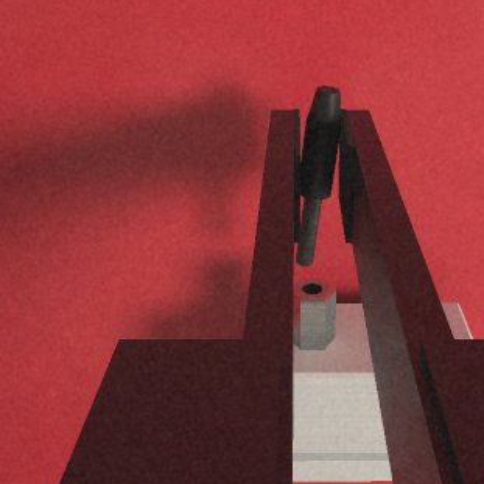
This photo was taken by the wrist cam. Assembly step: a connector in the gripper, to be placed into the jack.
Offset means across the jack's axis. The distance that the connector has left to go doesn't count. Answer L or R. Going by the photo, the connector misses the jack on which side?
L
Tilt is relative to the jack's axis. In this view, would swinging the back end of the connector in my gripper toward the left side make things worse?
No
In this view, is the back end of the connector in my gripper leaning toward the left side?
No
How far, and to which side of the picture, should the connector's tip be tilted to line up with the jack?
7° to the right
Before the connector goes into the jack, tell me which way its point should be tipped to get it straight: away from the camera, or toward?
Toward
